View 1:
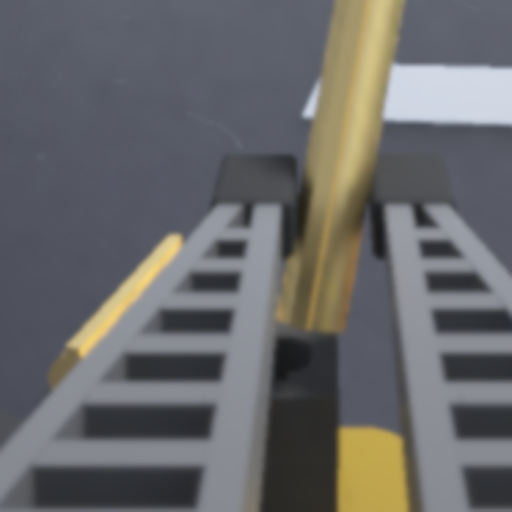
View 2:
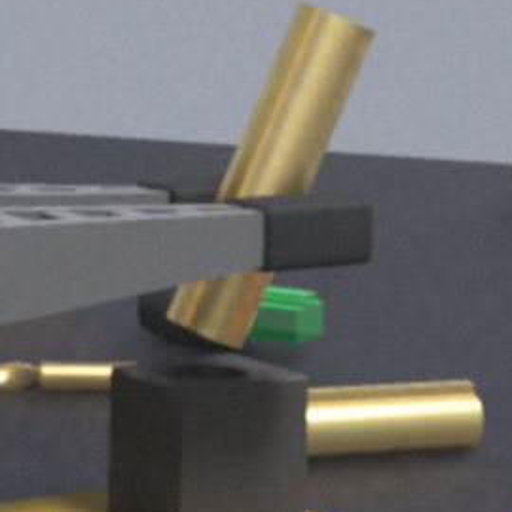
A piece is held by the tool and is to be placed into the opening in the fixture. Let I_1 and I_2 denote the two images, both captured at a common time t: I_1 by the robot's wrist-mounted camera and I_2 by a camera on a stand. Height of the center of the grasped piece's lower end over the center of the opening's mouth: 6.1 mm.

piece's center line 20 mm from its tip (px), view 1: x=339, y=166
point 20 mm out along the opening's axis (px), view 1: x=272, y=209
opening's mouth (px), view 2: x=209, y=370

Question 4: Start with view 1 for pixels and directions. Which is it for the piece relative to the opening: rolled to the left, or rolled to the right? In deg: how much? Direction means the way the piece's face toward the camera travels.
16.6° left

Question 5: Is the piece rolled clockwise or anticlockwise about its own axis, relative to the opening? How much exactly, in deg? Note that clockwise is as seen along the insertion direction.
16.6° clockwise
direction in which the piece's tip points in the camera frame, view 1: [-0.18, 0.98, -0.10]
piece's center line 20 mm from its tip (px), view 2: x=271, y=188

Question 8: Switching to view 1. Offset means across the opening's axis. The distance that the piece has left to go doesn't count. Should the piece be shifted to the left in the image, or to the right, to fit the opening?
It should be shifted to the left.

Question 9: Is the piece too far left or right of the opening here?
right
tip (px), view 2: x=209, y=333
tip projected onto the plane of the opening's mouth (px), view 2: x=208, y=380
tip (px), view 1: x=310, y=323
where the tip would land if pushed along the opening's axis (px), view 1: x=310, y=367
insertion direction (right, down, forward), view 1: [0.00, 0.98, 0.22]

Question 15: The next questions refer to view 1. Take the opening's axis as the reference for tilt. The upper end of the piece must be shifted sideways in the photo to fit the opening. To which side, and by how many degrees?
Left, 11.2°

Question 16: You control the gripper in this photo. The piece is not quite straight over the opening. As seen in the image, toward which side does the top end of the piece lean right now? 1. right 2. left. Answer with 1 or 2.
1

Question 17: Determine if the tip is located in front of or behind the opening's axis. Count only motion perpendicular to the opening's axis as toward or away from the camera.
in front

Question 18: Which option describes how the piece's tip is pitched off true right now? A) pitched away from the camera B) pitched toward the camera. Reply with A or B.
B

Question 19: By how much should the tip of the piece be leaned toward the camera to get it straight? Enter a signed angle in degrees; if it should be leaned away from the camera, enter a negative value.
-18.5°
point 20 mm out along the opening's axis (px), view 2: x=212, y=218
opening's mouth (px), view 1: x=274, y=353

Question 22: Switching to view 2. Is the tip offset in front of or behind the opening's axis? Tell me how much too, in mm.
5.9 mm in front

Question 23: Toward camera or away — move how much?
5.9 mm away from the camera.
